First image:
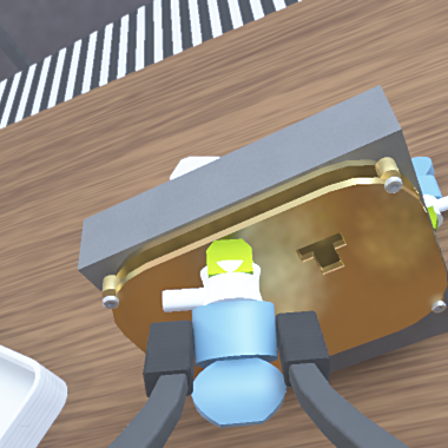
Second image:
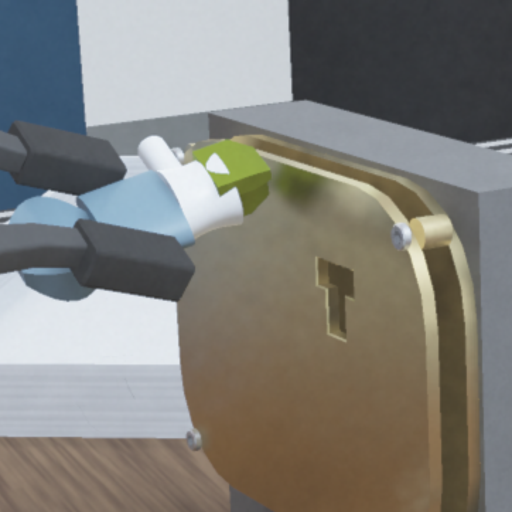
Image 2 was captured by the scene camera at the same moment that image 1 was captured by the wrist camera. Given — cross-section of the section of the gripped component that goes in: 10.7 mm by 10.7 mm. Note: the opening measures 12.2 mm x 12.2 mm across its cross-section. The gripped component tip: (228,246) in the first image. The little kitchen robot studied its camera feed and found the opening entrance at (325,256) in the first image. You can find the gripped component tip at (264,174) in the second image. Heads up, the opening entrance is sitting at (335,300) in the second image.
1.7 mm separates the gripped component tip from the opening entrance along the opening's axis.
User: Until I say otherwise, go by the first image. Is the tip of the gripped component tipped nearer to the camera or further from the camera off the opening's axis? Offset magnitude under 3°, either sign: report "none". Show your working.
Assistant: Tip at (228,246)
30 mm back along its center line: (237,360)
If it were straight, that would be at (239,343)
The difference has a component of 20.2 px further from the camera
At about 2.68 px/mm, that's 20.2 / 2.68 = 7.5 mm
Its rear end leans asin(7.5 / 30) = 14° that way, so its tip points nearer to the camera
Final answer: nearer
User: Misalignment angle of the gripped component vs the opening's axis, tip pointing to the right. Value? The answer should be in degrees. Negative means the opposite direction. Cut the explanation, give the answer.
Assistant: 4
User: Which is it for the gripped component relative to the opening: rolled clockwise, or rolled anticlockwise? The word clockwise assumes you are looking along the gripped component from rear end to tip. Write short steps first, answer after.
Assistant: Across its tip, its midline runs from (214,247) to (242,246)
Matched to the opening, that would run from (216,250) to (241,243)
So it's rolled about 24° clockwise
Final answer: clockwise
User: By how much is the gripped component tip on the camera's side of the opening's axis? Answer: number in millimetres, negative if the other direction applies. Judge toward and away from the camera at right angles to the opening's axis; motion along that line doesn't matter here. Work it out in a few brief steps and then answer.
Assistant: The first image: tip at (228,246), opening at (325,256)
The second image: tip at (264,174), opening at (335,300)
Let g be the gap along the axis, d the offset away from the first image's camera, and s the offset to the right in the first image
s ≈ -24.1 mm
In the first image it looks -8.6 mm out along the axis: 0.73 g + 0.68 d + 0.07 s = -8.6
In the second image it looks -23.0 mm across the axis (down is positive): 0.85 d + 0.53 s = -23.0
Solving: g = 1.7 mm, d = -12.0 mm
Final answer: 12.0
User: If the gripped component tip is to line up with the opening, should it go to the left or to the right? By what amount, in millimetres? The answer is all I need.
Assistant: 24.1 mm right
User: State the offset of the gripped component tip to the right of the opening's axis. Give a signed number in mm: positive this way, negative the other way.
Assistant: -24.1
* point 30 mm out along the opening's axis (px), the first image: (350,347)
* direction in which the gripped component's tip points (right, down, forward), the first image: [-0.10, -0.89, 0.45]
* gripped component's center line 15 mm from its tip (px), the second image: (182,203)
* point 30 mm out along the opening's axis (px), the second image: (169,330)
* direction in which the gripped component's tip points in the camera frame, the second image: [0.88, -0.35, 0.31]
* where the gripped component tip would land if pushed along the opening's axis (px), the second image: (273,173)
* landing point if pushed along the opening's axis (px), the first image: (228,242)
